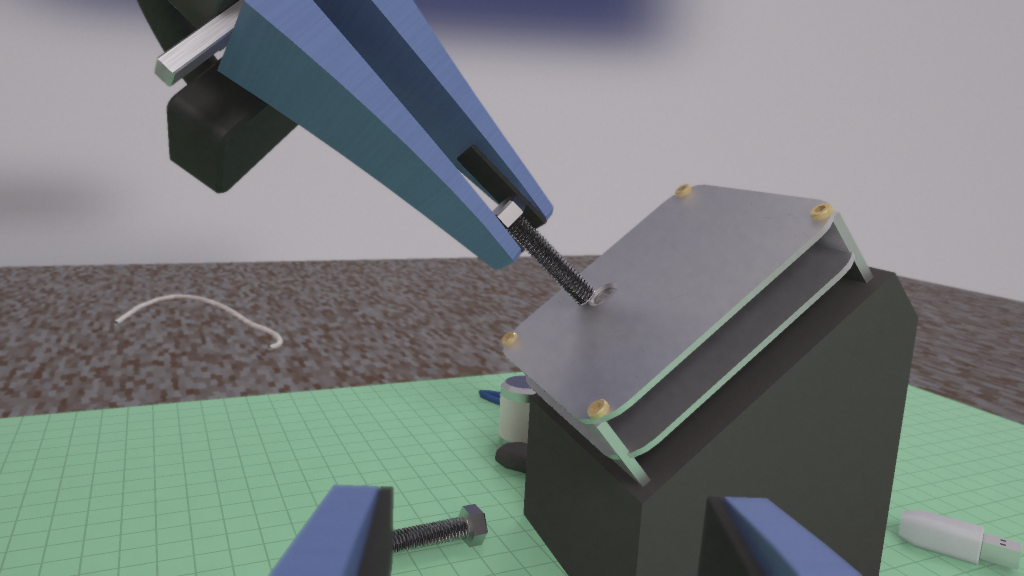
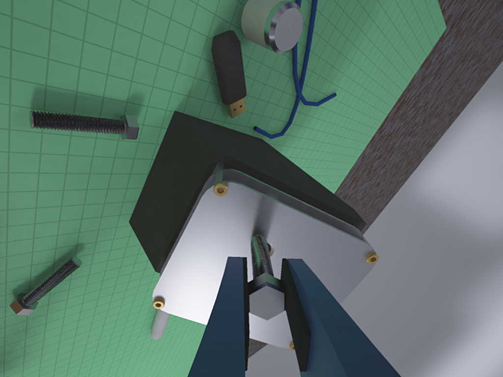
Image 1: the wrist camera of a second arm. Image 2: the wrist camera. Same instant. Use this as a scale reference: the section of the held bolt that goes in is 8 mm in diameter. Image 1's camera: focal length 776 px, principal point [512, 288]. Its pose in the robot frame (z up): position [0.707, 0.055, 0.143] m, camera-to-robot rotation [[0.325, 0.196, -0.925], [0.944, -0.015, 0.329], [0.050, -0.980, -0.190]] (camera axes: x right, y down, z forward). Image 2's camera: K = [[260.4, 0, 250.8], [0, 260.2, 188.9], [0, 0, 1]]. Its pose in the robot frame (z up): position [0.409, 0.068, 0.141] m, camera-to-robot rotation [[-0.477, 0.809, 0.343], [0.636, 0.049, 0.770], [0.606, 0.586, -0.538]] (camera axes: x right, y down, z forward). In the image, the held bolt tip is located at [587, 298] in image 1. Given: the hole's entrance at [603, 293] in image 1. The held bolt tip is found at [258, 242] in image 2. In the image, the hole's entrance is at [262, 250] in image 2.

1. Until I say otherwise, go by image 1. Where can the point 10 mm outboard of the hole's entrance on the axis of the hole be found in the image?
[587, 271]
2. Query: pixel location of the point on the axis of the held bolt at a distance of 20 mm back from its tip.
[547, 257]
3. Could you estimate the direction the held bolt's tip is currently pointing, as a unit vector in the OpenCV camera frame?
[0.69, 0.69, 0.22]
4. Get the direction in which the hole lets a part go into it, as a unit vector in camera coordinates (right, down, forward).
[0.56, 0.75, 0.36]
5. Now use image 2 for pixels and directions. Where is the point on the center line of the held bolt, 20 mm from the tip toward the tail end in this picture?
[261, 264]
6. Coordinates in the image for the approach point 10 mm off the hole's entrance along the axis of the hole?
[264, 264]
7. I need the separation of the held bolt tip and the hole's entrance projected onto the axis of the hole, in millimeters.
1
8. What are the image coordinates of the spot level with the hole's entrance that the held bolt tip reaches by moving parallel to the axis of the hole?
[258, 241]
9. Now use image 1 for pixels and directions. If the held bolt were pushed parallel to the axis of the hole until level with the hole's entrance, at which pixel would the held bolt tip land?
[588, 299]
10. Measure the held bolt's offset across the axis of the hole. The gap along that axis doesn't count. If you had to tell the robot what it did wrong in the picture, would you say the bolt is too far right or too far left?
I'd say it's too far left.
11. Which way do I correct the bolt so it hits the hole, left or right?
right
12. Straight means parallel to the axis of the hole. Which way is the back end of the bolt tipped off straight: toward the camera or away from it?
The back end is tipped away from the camera.
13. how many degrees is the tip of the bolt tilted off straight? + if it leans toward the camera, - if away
+7°
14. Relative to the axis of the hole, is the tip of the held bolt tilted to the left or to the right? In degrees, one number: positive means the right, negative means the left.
8
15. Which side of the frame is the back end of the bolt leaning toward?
Left
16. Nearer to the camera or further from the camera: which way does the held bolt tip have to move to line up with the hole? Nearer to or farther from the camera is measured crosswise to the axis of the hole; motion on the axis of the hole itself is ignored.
nearer
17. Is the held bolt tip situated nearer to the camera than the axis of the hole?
no
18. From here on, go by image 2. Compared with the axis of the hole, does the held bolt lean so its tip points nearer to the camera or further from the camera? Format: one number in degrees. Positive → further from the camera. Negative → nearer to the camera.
11
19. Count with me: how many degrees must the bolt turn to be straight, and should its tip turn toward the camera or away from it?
11 degrees, toward the camera.
